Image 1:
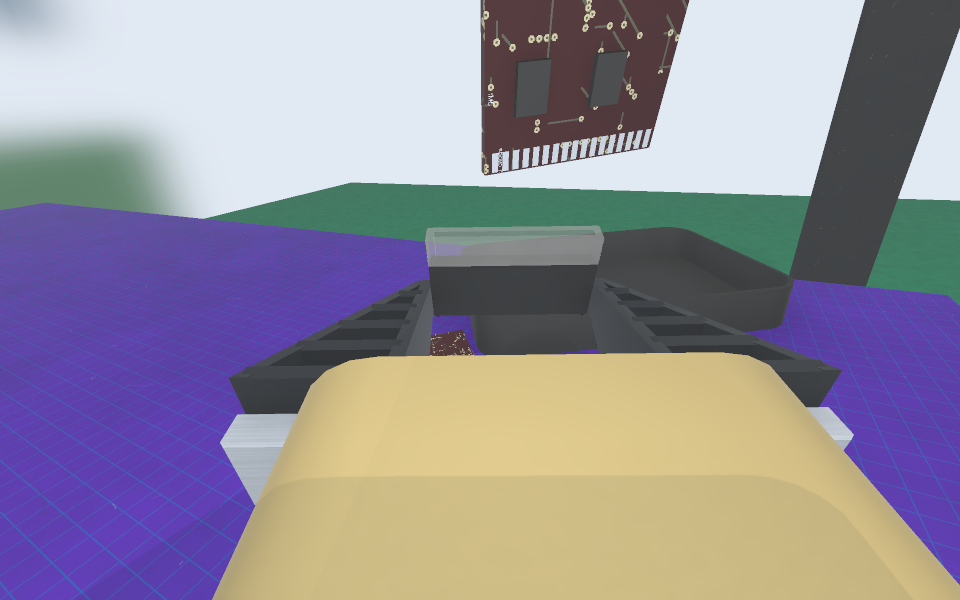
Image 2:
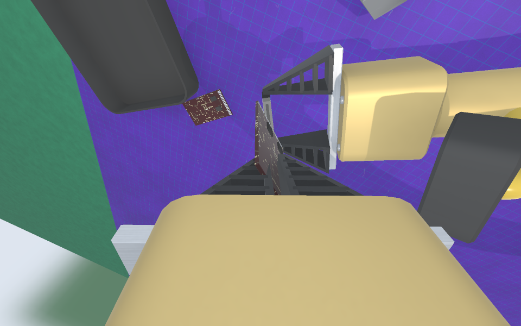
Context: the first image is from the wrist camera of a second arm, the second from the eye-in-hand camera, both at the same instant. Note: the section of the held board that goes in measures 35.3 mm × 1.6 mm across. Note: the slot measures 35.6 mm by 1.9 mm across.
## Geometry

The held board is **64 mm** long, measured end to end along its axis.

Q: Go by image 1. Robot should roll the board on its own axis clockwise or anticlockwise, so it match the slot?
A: clockwise
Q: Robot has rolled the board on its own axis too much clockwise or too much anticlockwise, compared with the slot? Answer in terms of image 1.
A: anticlockwise
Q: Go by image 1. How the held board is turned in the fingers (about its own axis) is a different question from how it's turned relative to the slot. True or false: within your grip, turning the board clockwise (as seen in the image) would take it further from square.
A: False
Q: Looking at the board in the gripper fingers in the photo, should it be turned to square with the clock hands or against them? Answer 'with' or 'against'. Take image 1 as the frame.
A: with
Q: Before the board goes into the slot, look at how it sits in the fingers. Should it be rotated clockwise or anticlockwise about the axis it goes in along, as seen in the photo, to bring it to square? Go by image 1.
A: It should be rotated clockwise.
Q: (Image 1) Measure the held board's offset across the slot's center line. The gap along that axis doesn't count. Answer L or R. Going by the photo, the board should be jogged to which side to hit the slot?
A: L
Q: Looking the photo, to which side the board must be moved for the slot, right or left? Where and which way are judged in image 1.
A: Left
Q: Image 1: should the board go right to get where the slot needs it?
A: no
